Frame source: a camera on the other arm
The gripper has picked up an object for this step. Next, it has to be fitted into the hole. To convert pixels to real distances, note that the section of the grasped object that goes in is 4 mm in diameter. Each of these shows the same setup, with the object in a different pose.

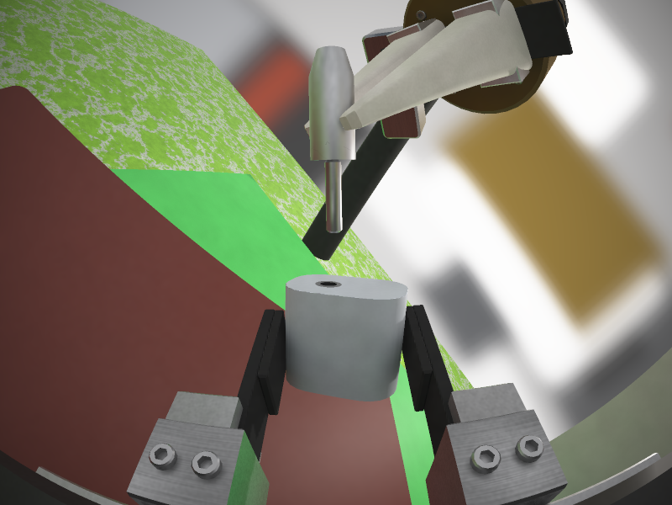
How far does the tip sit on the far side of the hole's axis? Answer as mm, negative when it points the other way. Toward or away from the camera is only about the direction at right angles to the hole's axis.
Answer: -1.2

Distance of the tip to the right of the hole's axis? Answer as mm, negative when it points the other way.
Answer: 1.0

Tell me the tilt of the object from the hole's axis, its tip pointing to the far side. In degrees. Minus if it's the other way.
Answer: 8

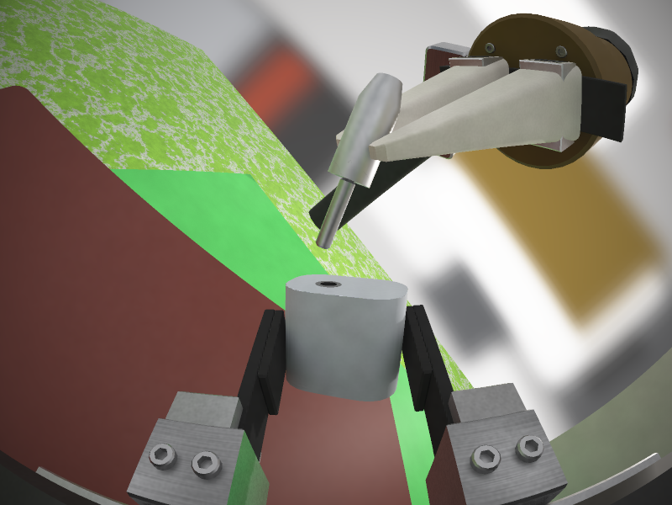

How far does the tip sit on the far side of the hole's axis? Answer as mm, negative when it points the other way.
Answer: -1.7

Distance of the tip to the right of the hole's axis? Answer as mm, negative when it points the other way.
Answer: -2.0

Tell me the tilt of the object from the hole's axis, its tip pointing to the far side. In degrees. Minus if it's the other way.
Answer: 5

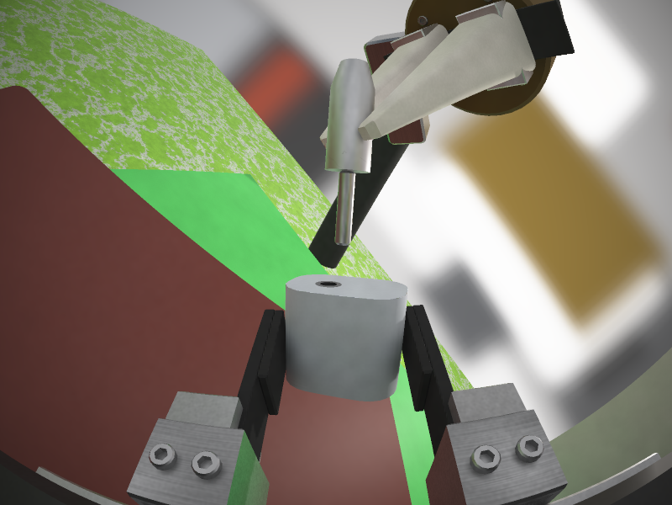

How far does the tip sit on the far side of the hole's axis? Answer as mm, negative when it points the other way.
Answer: -3.3

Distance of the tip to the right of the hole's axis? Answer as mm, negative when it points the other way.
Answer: 3.1

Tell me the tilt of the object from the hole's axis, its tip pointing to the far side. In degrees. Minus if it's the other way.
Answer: 3

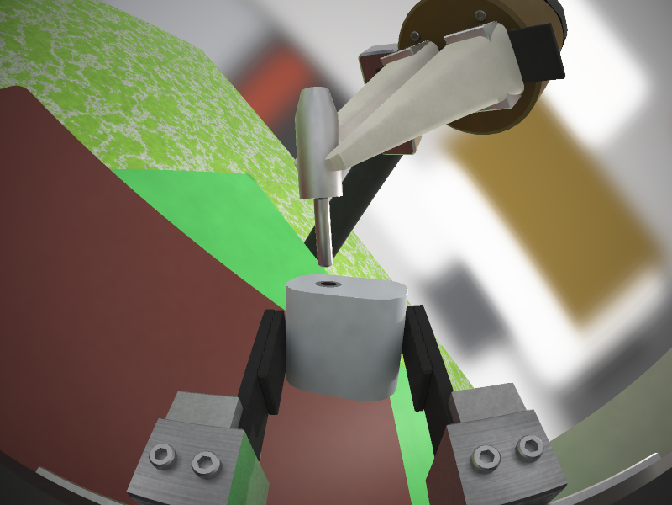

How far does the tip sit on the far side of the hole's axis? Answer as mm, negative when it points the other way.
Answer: 1.4

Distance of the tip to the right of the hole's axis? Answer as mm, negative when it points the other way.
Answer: -1.0

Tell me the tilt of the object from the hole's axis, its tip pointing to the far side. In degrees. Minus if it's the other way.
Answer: 4

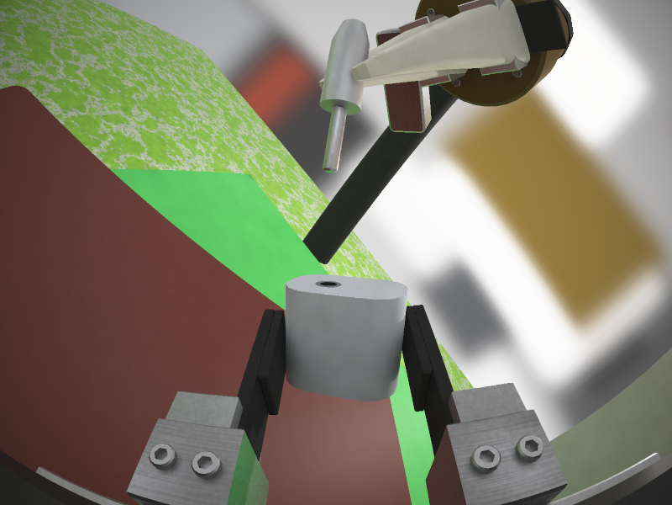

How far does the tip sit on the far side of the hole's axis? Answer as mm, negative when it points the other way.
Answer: 0.8

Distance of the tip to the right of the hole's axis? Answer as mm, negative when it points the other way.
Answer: -0.8

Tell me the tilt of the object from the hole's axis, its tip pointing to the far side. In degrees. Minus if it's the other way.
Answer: -4

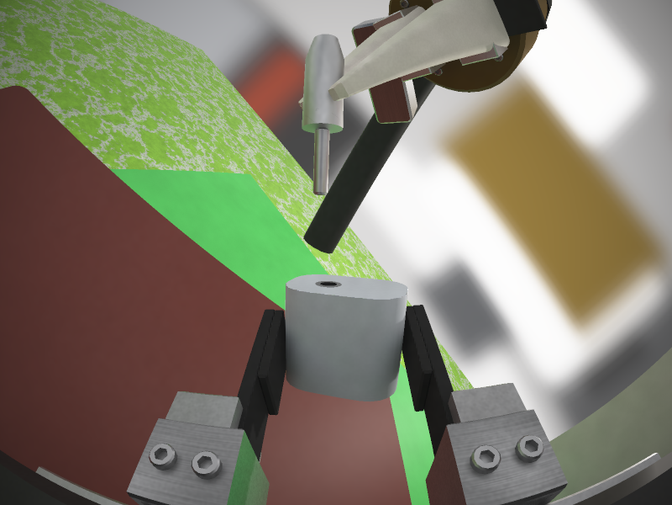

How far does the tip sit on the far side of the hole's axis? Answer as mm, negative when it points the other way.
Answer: 3.1

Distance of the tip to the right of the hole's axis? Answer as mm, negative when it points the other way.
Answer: -3.0

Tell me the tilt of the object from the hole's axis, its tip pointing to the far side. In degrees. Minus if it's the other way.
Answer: -1
